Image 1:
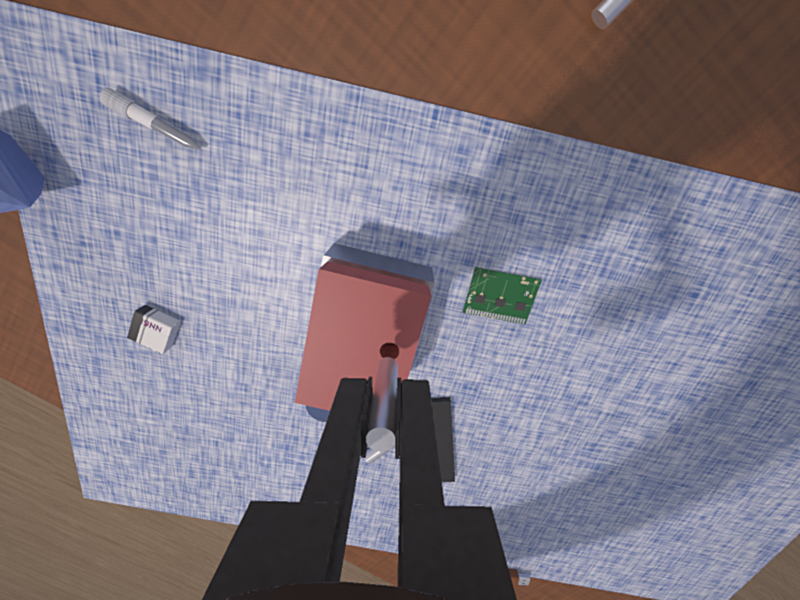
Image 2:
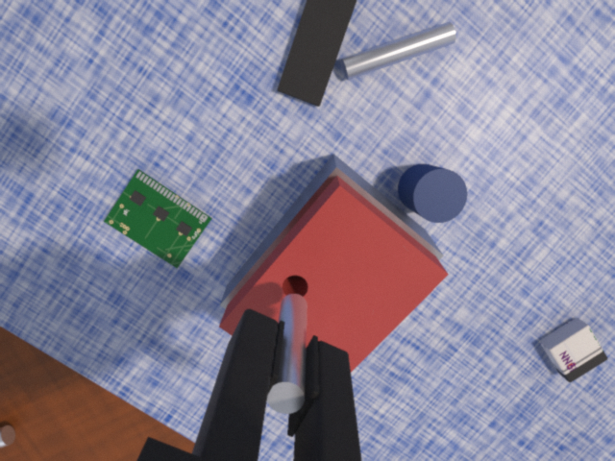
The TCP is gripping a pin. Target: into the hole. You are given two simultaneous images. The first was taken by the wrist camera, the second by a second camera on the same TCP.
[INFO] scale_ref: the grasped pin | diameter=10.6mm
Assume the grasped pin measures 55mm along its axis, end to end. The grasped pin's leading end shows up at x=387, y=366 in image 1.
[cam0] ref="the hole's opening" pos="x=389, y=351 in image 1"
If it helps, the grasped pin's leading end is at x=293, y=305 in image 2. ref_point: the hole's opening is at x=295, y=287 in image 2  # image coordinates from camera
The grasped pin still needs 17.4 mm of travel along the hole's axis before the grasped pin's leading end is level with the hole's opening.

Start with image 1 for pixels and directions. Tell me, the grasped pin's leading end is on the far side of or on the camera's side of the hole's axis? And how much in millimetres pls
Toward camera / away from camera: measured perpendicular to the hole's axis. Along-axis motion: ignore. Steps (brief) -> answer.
Image 1: tip at x=387, y=366, hole at x=389, y=351
Image 2: tip at x=293, y=305, hole at x=295, y=287
Let g be the gap along the axis, d the offset away from image 1's camera, and s the offset to the right in image 1
s ≈ -0.1 mm
In image 1 it looks 7.7 mm out along the axis: 0.44 g + 0.9 d = 7.7
In image 2 it looks 7.4 mm out along the axis: 0.43 g - 0.82 d - 0.39 s = 7.4
Solving: g = 17.3 mm, d = 0.1 mm
Final answer: Far side, 0.1 mm
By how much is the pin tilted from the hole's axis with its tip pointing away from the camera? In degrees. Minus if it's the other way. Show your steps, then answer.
If it were straight, the pin would be seen about 28° from end-on
It's seen about 28° from end-on
Its tail end leans 28 - 28 = 0°
Final answer: 0
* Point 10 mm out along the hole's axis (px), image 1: x=388, y=359
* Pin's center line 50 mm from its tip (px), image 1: x=381, y=430
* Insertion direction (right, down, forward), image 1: [0.01, -0.30, 0.95]
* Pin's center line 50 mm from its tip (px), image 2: x=286, y=386
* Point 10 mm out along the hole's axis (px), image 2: x=294, y=297
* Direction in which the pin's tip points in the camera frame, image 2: [0.01, -0.30, 0.95]
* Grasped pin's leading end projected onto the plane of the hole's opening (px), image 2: x=295, y=287
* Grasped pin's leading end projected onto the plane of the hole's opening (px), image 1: x=389, y=351
